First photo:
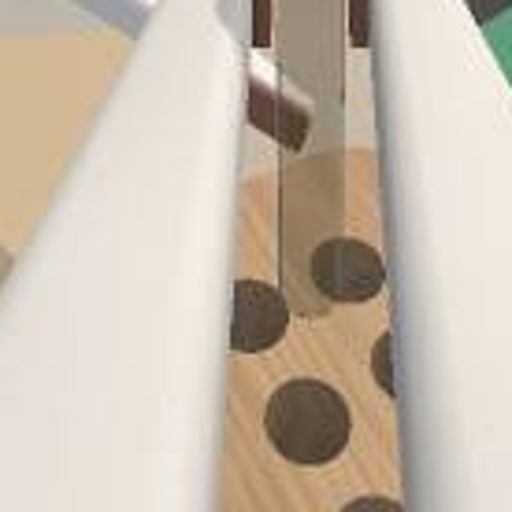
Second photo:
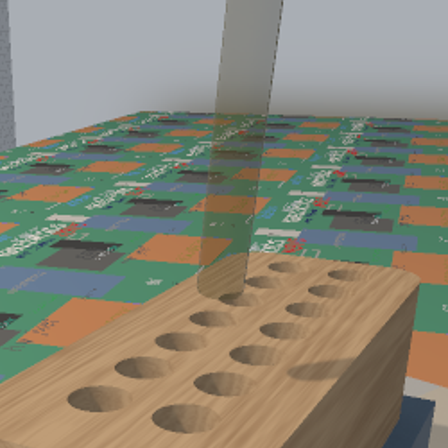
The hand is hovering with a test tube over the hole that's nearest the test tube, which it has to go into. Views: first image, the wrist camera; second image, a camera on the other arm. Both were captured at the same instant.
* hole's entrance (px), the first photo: [307, 420]
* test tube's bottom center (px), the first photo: [310, 292]
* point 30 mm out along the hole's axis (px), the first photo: [332, 250]
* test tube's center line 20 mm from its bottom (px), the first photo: [310, 174]
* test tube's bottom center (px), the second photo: [219, 292]
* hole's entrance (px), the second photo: [225, 383]
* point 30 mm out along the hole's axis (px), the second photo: [234, 220]
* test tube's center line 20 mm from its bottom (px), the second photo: [233, 174]
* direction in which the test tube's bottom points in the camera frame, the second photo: [-0.06, 0.86, 0.50]
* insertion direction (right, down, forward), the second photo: [0.00, 0.90, 0.43]
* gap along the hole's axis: 18.4 mm
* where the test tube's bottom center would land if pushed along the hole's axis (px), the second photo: [214, 390]
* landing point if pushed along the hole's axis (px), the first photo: [296, 392]
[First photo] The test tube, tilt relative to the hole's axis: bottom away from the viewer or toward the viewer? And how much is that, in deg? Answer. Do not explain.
1.3° away
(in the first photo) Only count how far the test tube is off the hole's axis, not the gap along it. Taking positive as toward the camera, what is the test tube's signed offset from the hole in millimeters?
-3.3 mm
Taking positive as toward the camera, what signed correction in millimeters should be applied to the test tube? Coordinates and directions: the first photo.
+3.3 mm
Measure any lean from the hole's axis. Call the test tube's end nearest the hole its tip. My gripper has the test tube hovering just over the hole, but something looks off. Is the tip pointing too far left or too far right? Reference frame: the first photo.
Too far right.
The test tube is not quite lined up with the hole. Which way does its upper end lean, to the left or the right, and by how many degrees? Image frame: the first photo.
To the left, 5.8°
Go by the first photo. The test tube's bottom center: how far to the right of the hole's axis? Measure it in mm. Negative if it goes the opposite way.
-2.0
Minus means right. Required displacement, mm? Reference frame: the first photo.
-2.0 mm
